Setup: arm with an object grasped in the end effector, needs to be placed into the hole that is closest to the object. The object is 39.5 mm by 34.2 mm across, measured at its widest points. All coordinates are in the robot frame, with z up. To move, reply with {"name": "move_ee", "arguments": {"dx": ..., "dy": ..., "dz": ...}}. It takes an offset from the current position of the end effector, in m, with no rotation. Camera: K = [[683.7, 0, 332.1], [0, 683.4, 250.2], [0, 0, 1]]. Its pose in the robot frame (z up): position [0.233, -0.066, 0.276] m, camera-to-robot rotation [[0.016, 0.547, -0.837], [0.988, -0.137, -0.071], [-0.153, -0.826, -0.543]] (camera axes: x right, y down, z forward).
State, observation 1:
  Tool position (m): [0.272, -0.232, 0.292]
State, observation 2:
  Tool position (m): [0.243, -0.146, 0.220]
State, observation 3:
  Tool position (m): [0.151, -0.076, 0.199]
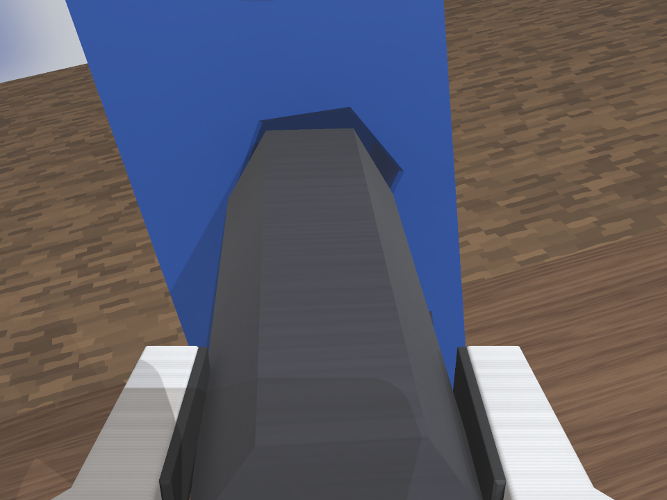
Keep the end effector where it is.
{"name": "move_ee", "arguments": {"dx": 0.000, "dy": 0.000, "dz": 0.000}}
